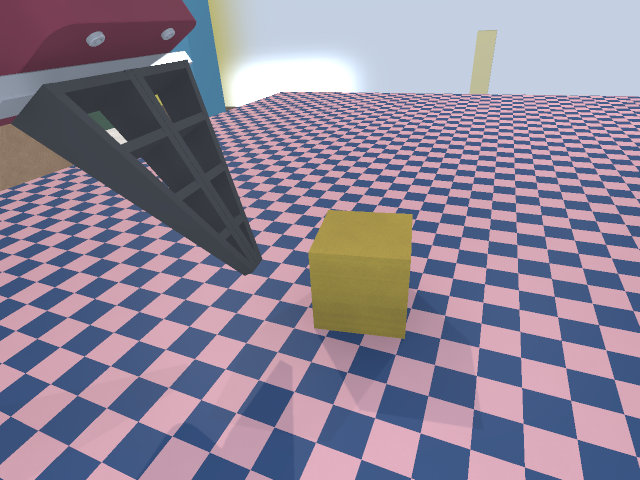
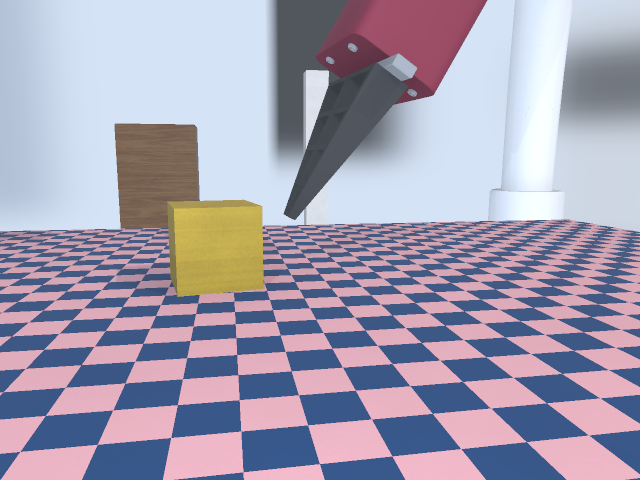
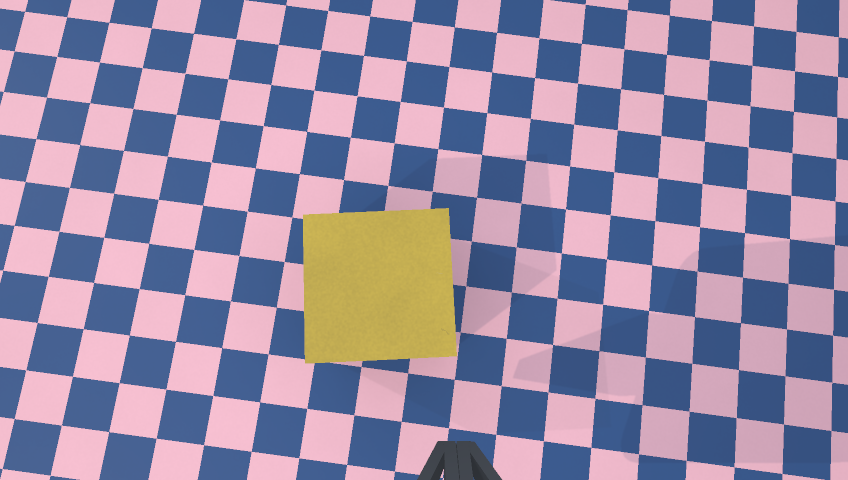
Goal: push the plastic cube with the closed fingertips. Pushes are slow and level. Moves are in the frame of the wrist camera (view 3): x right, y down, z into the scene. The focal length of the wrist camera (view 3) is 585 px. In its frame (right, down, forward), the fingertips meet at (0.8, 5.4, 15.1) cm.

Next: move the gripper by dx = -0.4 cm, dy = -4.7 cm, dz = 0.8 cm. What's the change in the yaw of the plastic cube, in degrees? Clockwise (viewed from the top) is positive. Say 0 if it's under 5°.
-39
